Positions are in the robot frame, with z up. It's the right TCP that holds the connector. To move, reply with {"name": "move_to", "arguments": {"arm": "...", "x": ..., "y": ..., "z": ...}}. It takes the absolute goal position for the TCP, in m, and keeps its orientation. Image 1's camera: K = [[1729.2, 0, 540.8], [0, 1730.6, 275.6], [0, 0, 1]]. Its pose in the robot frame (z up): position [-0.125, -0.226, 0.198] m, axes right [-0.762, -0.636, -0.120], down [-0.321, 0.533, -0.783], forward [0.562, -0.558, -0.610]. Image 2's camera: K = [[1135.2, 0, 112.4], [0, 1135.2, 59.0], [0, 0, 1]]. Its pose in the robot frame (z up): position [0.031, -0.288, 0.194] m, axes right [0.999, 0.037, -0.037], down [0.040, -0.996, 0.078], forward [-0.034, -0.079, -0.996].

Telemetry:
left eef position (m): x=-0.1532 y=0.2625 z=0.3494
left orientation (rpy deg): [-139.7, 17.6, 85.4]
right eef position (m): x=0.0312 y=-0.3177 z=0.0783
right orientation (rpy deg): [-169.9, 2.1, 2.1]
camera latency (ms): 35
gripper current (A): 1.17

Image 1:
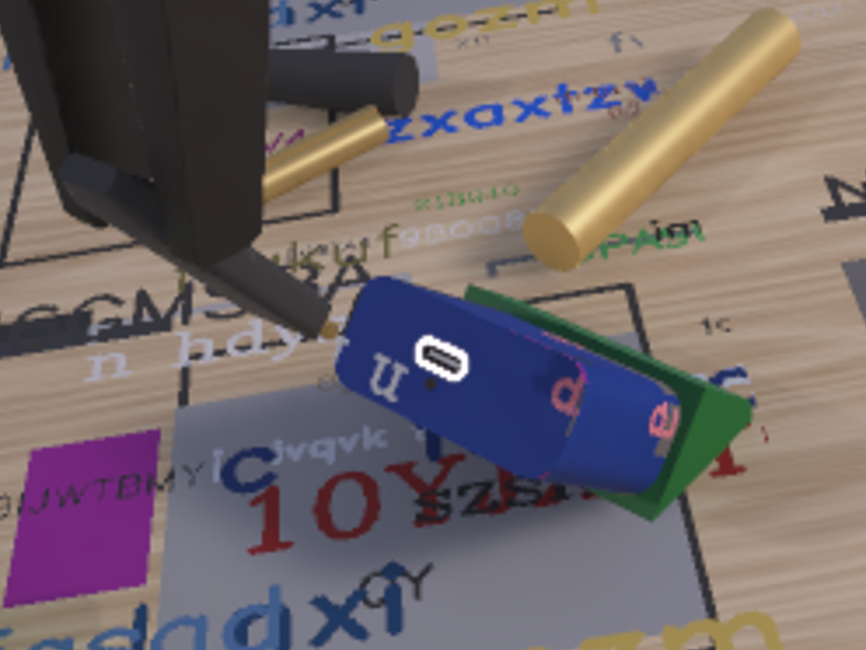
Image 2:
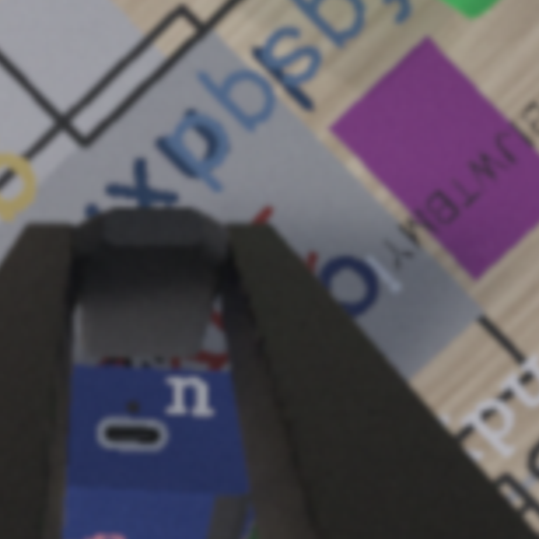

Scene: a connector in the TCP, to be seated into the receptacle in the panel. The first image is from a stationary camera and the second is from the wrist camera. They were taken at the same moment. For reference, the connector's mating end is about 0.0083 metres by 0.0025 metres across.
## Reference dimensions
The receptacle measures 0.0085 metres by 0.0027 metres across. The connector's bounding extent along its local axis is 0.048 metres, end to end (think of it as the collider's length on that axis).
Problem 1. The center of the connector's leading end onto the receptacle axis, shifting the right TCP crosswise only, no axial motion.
{"name": "move_to", "arguments": {"arm": "right", "x": 0.0306, "y": -0.3177, "z": 0.0783}}
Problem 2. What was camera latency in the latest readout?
35 ms
